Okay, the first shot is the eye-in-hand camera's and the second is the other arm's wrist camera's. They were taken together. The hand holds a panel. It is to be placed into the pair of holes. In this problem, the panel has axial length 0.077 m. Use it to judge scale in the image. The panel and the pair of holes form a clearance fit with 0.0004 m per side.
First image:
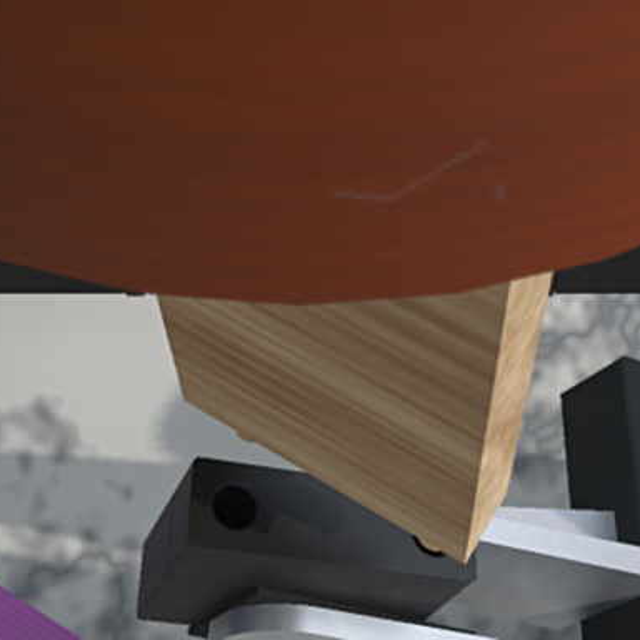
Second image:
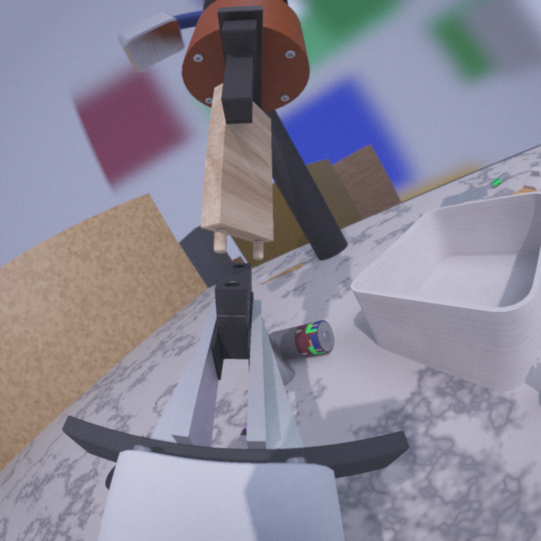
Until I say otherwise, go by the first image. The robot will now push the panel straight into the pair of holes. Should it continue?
No. Swing the panel's tail end 20 deg to the right, pivoting on its tip. Roll it 32 deg anticlockwise, as seen from its tail end. Move the panel 1.6 mm to the right and 2.1 mm toward the bottom of the picture. Then push it straight in.
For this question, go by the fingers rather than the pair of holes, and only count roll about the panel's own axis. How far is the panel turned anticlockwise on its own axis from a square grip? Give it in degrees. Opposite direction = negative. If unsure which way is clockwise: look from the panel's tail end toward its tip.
-32
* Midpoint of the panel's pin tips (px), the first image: (343, 479)
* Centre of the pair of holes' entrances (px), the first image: (337, 519)
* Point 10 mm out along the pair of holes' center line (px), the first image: (366, 487)
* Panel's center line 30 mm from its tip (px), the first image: (336, 353)
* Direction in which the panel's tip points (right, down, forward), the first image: [0.00, 0.55, 0.84]
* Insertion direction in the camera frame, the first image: [-0.35, 0.52, 0.78]
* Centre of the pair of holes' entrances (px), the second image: (235, 273)
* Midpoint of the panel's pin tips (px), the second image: (241, 256)
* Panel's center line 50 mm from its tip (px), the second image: (243, 145)
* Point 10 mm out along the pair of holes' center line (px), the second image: (235, 248)
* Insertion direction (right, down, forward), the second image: [-0.01, 0.96, 0.27]
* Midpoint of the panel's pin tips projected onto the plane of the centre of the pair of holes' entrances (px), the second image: (241, 272)
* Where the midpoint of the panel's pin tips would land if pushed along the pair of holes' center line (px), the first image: (324, 500)
